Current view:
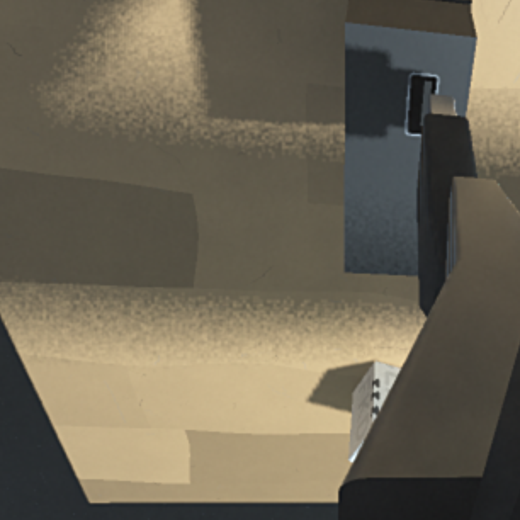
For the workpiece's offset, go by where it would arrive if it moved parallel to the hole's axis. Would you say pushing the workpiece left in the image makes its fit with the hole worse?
No
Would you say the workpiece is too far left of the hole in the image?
No
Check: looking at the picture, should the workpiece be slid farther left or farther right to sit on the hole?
Farther left
